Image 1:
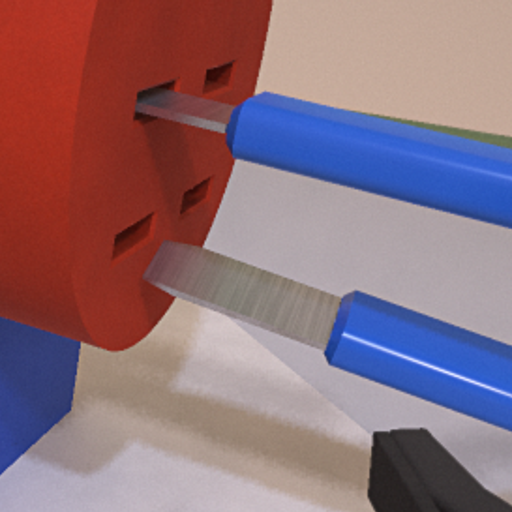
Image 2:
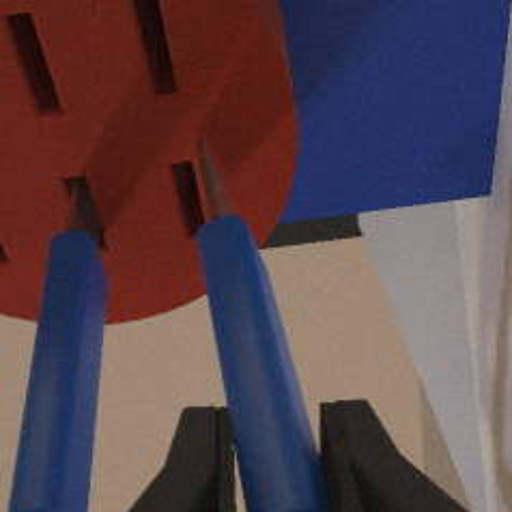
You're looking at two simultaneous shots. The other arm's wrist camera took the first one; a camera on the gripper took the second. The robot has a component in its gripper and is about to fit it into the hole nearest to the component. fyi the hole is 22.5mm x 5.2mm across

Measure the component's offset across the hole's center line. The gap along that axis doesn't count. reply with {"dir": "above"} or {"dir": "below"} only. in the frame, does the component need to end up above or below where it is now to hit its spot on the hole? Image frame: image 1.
{"dir": "above"}
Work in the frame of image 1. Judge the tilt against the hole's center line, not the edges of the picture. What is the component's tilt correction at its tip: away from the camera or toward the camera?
The tip needs 8° away from the camera.
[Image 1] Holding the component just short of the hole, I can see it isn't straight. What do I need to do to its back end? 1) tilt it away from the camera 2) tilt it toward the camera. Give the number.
2
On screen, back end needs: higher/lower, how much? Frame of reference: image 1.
Higher, 4°
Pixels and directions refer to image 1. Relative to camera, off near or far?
Far
